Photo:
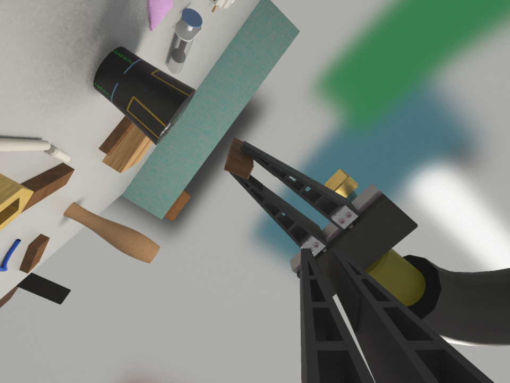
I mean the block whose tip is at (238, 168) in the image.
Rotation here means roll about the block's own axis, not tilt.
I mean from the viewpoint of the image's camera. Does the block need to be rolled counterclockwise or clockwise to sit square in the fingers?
Clockwise

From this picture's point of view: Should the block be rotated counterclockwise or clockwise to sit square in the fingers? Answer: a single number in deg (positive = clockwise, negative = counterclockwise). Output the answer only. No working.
15.8
